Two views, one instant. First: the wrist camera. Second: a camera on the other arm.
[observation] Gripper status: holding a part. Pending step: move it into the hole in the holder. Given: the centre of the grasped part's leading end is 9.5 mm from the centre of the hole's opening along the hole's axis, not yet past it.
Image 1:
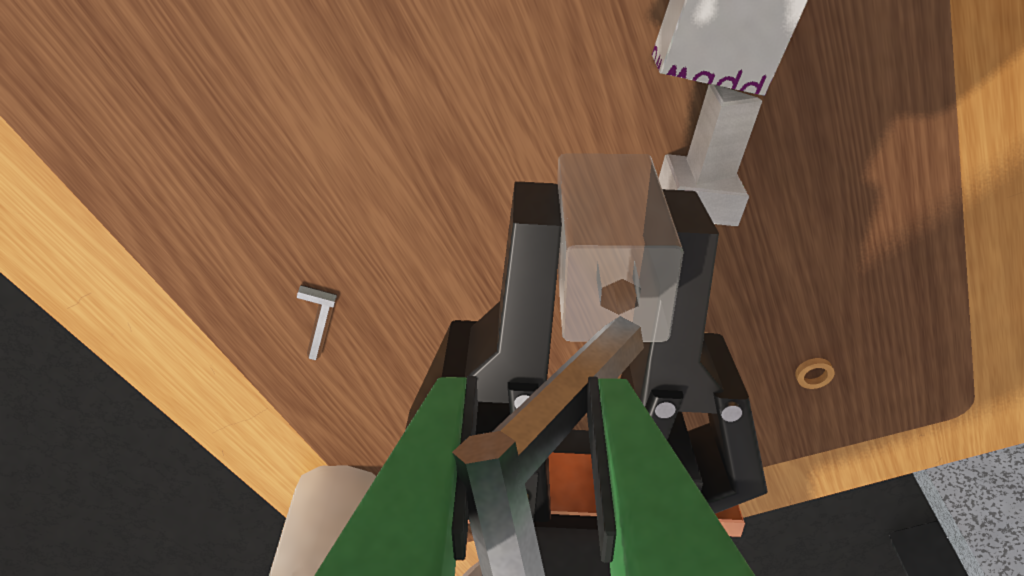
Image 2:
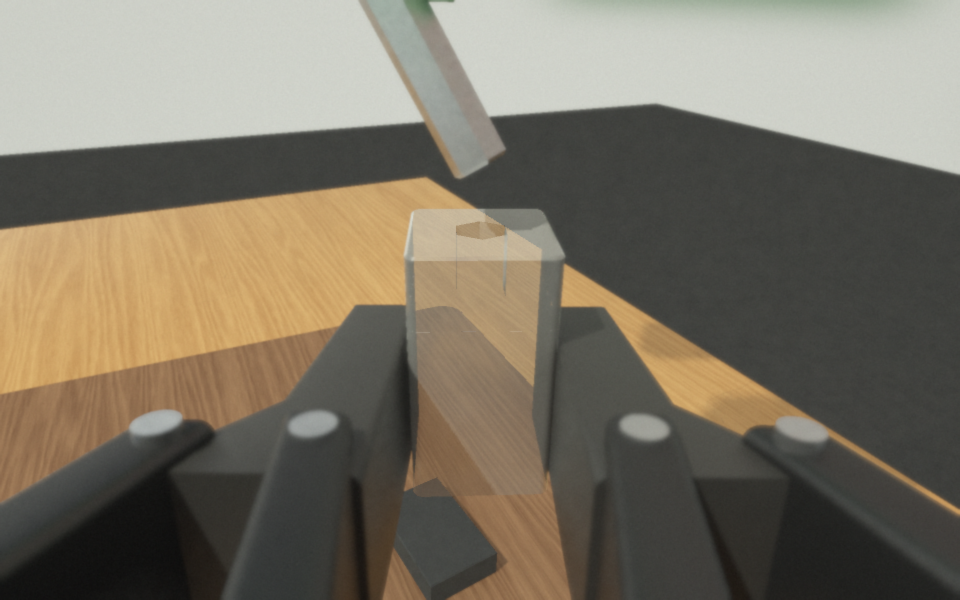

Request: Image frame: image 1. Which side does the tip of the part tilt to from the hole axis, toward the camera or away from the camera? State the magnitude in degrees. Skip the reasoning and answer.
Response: Away, 19 degrees
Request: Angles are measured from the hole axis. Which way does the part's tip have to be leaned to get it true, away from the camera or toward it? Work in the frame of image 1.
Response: Toward
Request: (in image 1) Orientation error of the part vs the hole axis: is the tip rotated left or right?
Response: Right
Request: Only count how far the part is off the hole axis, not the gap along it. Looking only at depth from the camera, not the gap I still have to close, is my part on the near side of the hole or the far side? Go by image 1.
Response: It's on the far side.
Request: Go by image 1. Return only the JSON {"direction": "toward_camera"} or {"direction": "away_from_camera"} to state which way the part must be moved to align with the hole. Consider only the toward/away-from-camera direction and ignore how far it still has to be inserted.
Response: {"direction": "toward_camera"}
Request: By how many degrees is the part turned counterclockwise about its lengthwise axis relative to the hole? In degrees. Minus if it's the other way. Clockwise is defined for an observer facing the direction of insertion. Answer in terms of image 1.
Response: +16
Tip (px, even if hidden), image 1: [624, 336]
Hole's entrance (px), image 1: [620, 297]
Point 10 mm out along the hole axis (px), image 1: [626, 330]
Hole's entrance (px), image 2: [481, 230]
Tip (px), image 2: [481, 166]
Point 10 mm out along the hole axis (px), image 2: [482, 160]
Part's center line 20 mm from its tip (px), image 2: [406, 26]
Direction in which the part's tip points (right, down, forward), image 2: [0.48, 0.85, 0.21]
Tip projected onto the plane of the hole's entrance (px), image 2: [480, 233]
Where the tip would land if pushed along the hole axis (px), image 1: [618, 304]
